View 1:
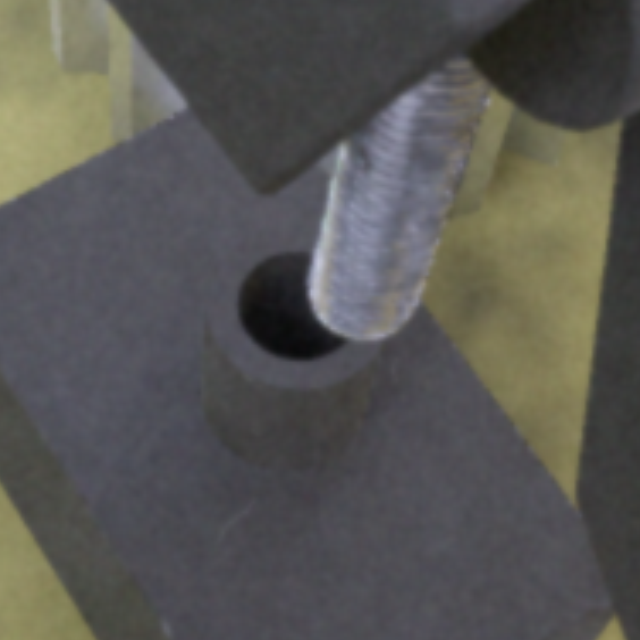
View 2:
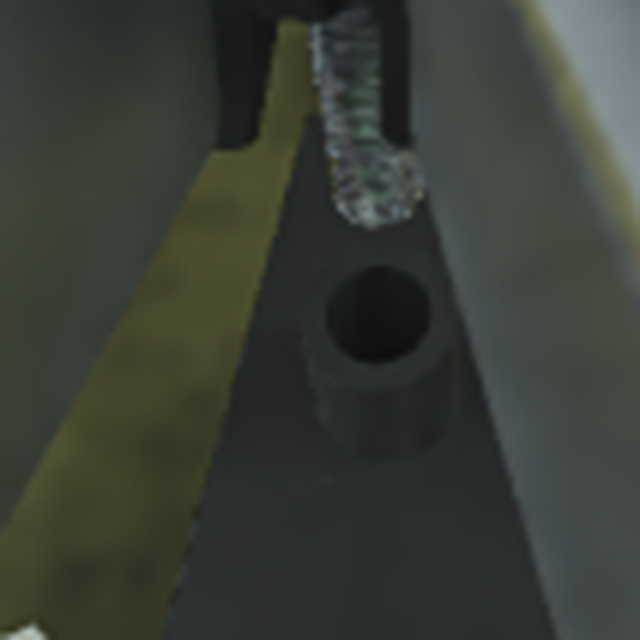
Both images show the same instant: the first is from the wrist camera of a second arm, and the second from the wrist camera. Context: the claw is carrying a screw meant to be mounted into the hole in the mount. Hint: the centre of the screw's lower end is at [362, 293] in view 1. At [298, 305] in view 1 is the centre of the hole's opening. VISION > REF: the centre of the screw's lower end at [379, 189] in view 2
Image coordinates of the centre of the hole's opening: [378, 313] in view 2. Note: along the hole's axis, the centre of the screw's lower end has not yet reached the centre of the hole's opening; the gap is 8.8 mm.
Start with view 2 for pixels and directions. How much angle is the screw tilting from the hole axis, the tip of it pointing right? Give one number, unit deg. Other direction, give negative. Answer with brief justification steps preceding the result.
Tip at [379, 189]
10 mm back along its center line: [368, 104]
If it were straight, that would be at [370, 108]
The difference has a component of 1.5 px left
At about 16.44 px/mm, that's 1.5 / 16.44 = 0.1 mm
Its top leans asin(0.1 / 10) = 1° that way, so its tip points right
Final answer: 1
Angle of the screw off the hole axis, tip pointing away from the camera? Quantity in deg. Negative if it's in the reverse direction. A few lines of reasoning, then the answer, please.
Tip at [379, 189]
10 mm back along its center line: [368, 104]
If it were straight, that would be at [370, 108]
The difference has a component of 3.6 px away from the camera
At about 13.95 px/mm, that's 3.6 / 13.95 = 0.3 mm
Its top leans asin(0.3 / 10) = 2° that way, so its tip points toward the camera
Final answer: -2
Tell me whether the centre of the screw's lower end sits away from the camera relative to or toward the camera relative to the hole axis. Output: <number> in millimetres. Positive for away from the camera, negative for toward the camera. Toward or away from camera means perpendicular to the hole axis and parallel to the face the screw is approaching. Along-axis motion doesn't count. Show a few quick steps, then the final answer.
View 2: tip at [379, 189], hole at [378, 313]
View 1: tip at [362, 293], hole at [298, 305]
Let g be the gap along the axis, d the offset away from view 2's camera, and s the offset to the right in view 2
s ≈ 1.1 mm
In view 2 it looks 7.8 mm out along the axis: 0.43 g + 0.9 d - 0.01 s = 7.8
In view 1 it looks 1.2 mm out along the axis: 0.45 g - 0.45 d - 0.77 s = 1.2
Solving: g = 9.0 mm, d = 4.4 mm
Final answer: 4.4
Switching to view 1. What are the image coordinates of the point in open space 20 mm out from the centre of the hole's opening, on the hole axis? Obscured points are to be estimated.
[328, 123]
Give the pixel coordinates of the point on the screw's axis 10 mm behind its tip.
[388, 202]
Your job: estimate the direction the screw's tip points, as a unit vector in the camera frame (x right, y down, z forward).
[-0.03, 0.40, 0.91]
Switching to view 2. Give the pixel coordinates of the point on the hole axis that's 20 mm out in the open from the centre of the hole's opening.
[359, 163]
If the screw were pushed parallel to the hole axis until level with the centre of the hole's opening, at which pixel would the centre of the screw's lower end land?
[387, 253]
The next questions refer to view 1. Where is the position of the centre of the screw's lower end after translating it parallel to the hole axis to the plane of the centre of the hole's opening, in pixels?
[346, 362]
